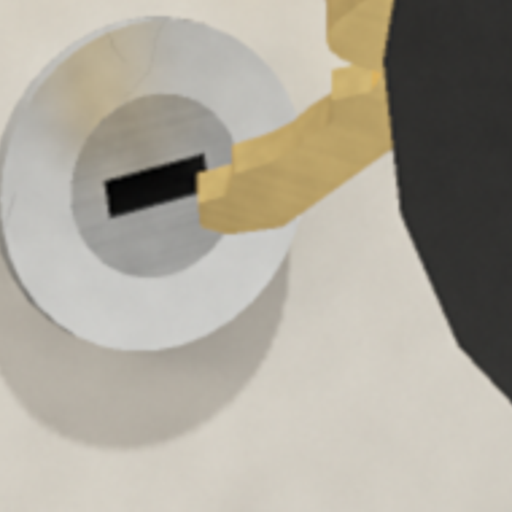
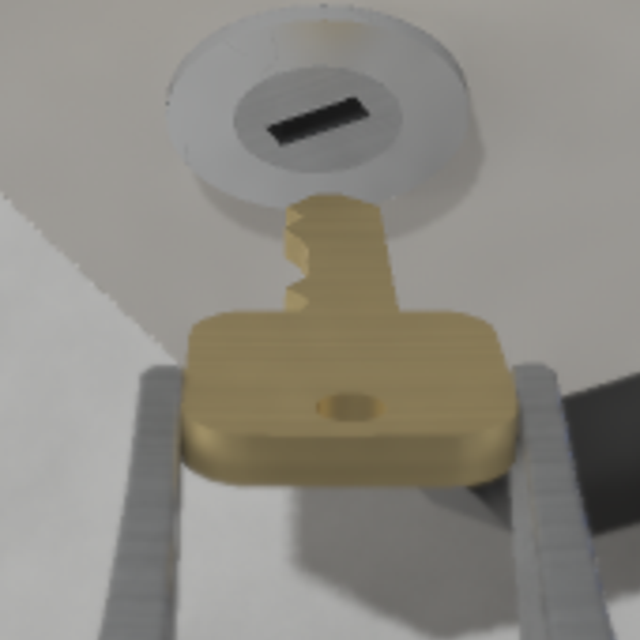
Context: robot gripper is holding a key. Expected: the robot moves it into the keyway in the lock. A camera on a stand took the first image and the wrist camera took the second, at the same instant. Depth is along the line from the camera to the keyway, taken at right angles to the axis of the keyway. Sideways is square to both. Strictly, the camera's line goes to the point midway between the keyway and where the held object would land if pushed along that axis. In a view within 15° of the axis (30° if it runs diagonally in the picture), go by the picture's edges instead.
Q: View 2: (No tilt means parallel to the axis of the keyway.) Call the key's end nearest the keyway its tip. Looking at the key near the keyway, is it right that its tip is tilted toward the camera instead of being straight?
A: No
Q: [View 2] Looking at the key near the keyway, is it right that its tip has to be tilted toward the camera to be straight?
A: Yes
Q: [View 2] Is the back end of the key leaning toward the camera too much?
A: Yes
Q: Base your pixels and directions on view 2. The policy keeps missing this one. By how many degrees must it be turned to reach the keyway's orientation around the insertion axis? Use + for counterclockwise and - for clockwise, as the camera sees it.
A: 29°
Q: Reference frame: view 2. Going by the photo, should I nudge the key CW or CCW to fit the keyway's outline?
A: Nudge it 29° CCW.
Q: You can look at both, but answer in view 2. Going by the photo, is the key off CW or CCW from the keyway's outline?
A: It's off 29° CW.
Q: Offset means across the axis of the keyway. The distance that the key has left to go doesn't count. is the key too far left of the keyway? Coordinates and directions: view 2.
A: no
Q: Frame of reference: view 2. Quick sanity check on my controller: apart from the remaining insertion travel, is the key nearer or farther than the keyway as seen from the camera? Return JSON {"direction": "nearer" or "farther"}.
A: {"direction": "farther"}
